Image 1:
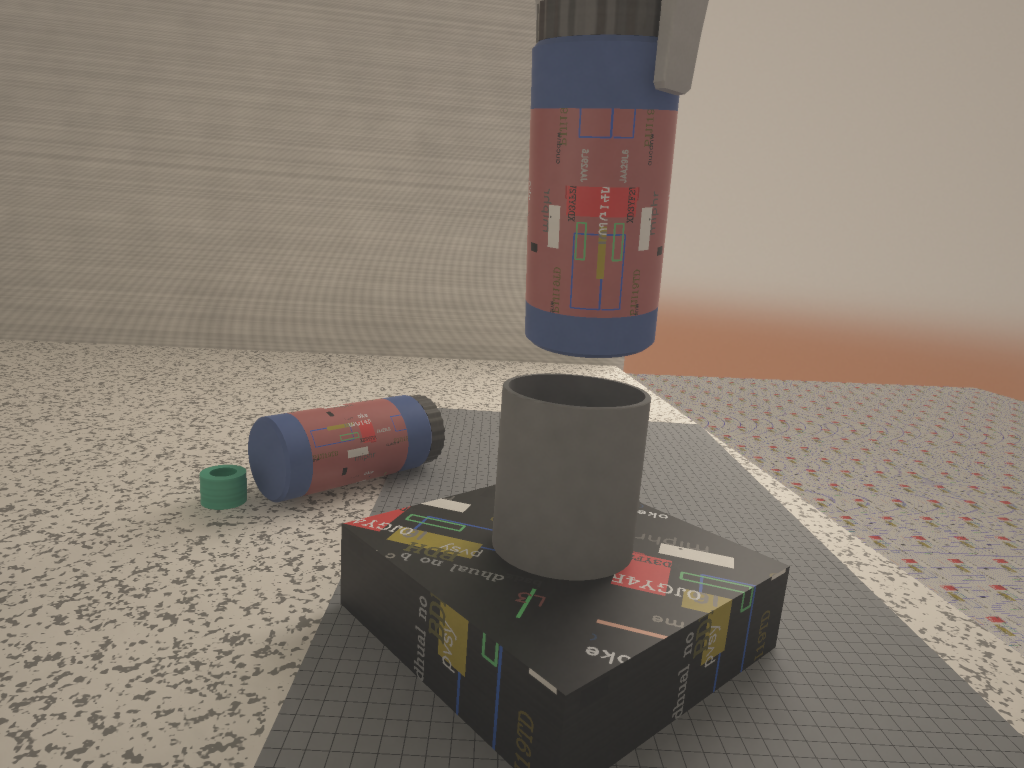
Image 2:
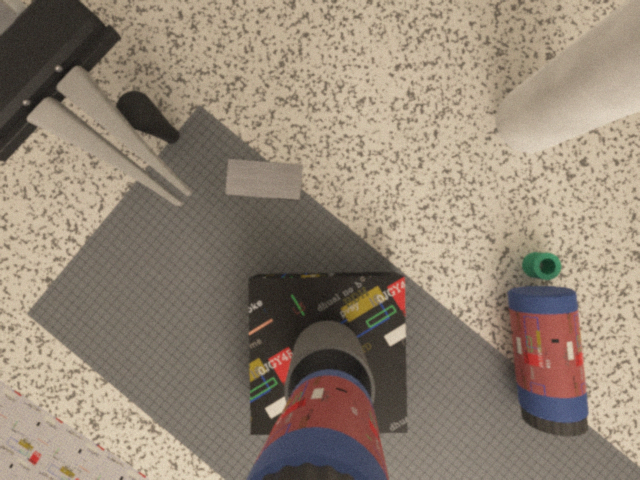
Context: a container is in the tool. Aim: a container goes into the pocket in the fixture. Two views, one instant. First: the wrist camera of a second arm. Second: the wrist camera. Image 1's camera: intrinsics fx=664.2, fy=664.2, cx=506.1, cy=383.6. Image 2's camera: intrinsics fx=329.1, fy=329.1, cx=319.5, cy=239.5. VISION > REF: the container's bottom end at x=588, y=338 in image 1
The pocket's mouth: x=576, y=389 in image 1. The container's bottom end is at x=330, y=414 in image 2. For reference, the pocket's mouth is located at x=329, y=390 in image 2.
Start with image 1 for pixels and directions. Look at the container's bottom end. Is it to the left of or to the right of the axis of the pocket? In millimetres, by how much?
right, 3.2 mm
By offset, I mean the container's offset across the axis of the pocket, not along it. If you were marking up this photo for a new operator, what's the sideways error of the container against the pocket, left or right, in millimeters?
Right, 3.2 mm
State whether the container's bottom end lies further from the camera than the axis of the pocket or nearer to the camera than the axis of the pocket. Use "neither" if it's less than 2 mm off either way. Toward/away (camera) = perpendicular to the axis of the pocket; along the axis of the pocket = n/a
further
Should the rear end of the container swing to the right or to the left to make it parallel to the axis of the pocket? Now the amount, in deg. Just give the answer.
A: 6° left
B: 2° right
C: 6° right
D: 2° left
B
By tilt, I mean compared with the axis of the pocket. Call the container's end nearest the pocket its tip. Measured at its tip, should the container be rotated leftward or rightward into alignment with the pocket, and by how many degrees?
Leftward, 2°
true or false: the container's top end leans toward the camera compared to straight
true
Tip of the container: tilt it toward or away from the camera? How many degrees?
Toward, 9°
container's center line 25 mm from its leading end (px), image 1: x=592, y=279
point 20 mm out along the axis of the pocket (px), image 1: x=580, y=342
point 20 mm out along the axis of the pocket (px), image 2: x=330, y=405
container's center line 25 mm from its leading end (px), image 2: x=328, y=431
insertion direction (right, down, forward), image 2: [0.00, 0.01, 1.00]
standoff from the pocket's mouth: 21.2 mm
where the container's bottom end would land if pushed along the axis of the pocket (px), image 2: x=329, y=397
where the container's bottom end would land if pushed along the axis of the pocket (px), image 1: x=584, y=388
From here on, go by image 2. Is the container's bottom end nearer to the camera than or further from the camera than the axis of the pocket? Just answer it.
further
